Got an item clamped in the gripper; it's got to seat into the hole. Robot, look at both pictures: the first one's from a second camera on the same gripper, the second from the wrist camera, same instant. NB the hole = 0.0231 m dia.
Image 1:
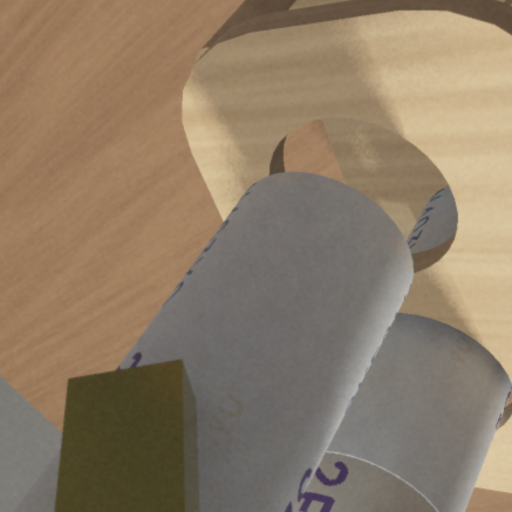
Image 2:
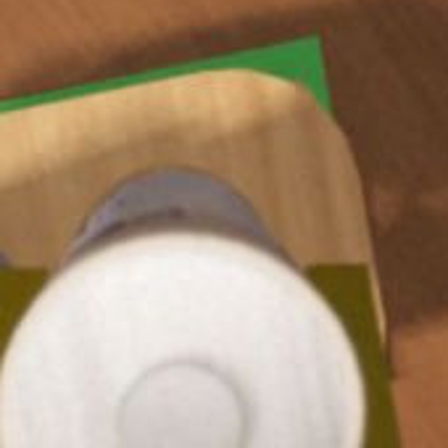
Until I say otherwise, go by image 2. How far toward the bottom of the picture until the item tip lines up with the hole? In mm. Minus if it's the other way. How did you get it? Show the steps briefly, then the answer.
Leading end at (175, 267), hole at (173, 264)
Gap along the axis ≈ 8.7 mm
Pushed straight in, it lands at (175, 257)
Its miss has a component of 7.1 px toward the top of the picture
Scale that way ≈ 8.6 px/mm
Offset = 7.1 / 8.6 = 0.8 mm
Answer: 0.8
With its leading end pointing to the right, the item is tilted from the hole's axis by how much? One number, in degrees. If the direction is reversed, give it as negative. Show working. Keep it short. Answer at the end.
Leading end at (175, 267)
50 mm back along its center line: (178, 353)
If it were straight, that would be at (177, 353)
The difference has a component of 1.4 px to the right
At about 13.94 px/mm, that's 1.4 / 13.94 = 0.1 mm
Its back end leans asin(0.1 / 50) = 0° that way
Answer: 0
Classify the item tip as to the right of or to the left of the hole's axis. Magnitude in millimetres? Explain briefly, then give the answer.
Leading end at (175, 267), hole at (173, 264)
Gap along the axis ≈ 8.7 mm
Pushed straight in, it lands at (175, 257)
Its miss has a component of 2.4 px to the right
Scale that way ≈ 8.62 px/mm
Offset = 2.4 / 8.62 = 0.3 mm
Answer: 0.3 mm right
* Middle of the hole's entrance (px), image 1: (359, 201)
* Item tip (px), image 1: (322, 246)
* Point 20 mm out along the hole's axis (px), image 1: (288, 318)
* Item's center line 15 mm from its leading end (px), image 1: (265, 339)
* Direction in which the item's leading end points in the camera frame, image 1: [0.49, -0.64, 0.60]
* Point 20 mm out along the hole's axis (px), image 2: (173, 289)
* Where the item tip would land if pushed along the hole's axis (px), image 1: (352, 198)
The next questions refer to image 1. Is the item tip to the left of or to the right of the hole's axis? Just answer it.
Left
